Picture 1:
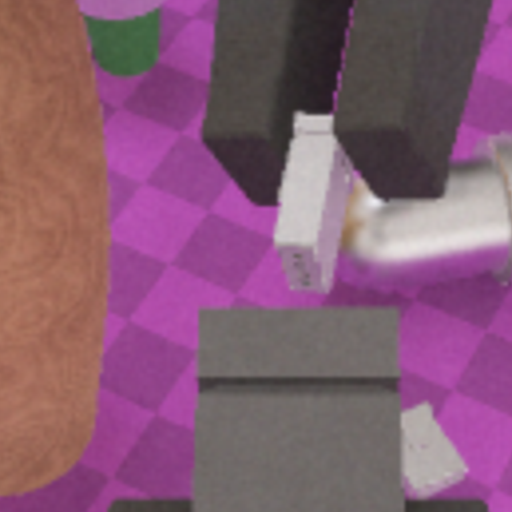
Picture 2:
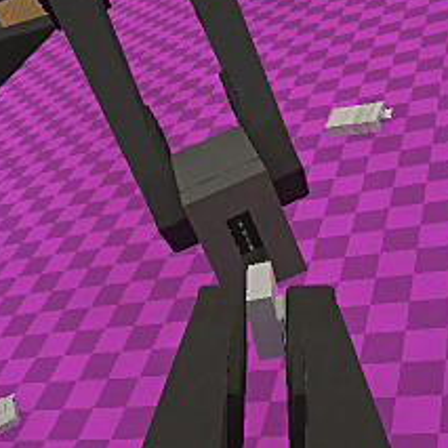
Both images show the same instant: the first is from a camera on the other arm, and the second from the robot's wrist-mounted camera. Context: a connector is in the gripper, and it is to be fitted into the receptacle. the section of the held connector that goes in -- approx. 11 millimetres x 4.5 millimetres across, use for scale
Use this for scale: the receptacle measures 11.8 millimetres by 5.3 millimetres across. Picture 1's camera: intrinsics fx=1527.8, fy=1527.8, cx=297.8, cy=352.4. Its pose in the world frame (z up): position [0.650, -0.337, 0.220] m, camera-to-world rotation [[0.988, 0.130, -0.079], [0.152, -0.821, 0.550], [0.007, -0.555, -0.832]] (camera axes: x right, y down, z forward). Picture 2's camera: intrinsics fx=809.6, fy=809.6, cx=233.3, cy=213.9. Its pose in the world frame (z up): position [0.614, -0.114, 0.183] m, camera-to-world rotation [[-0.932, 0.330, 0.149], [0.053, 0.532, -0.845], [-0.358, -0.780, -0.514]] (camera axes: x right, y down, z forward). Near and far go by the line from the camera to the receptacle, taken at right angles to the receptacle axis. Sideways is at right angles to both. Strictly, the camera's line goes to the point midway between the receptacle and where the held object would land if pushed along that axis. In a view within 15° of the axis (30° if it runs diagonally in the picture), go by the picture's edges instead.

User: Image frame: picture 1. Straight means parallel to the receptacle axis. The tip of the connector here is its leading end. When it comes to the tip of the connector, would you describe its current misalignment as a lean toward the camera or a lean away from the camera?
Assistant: Away
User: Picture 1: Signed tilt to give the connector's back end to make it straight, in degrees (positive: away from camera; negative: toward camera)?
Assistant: +3°
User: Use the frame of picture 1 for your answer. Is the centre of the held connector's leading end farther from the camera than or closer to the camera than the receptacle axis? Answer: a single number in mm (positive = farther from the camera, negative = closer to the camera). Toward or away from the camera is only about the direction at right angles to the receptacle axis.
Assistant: 4.6
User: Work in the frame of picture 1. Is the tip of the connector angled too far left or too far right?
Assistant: Too far left
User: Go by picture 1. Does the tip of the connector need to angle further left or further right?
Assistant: Further right
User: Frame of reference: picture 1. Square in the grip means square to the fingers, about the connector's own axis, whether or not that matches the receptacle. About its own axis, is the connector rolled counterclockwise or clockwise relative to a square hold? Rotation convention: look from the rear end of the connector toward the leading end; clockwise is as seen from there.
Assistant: counterclockwise
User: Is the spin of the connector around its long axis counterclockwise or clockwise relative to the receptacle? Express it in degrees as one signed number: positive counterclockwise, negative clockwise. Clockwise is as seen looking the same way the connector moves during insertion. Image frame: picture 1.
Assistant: -9
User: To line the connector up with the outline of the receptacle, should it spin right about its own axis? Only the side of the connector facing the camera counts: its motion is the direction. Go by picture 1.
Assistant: yes
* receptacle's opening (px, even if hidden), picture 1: [298, 365]
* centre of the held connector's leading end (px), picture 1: [301, 269]
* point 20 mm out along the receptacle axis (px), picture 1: [298, 195]
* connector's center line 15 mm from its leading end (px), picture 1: [326, 150]
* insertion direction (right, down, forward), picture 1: [0.00, 0.90, -0.44]
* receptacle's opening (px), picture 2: [247, 239]
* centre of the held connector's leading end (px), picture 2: [265, 287]
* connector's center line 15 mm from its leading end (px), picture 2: [265, 327]
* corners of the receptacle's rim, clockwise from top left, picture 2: [225, 220], [248, 210], [268, 257], [246, 267]
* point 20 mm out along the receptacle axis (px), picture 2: [264, 282]
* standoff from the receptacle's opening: 13.6 mm
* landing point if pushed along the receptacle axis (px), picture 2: [253, 258]
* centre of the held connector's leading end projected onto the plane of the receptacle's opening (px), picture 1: [301, 385]
